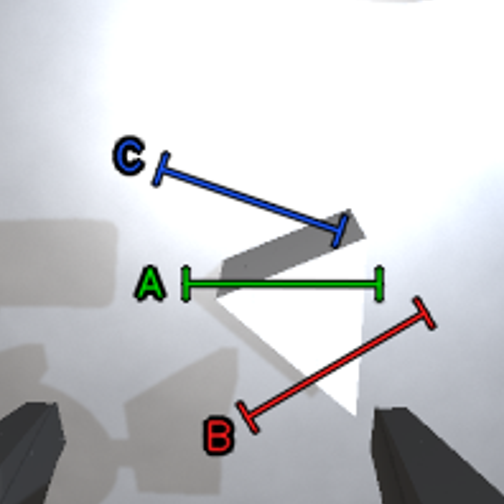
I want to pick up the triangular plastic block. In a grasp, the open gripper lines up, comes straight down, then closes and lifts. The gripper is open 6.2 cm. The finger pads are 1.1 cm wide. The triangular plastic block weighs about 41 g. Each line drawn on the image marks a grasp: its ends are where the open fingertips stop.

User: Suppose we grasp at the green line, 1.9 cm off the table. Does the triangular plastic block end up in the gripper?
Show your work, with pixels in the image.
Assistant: Open fingertips: (185, 283) and (379, 284)
Way in: clear.
The fingers overlap it by 1.5 cm from their tips.
Width at the pads: 4.3 cm
Once gripped, the pads press on it head-on.
Weight: about 41 g
Center of mass: (310, 300), 1.1 cm horizontally from the middle of where it's gripped
The pads can hold that.
Answer: Yes
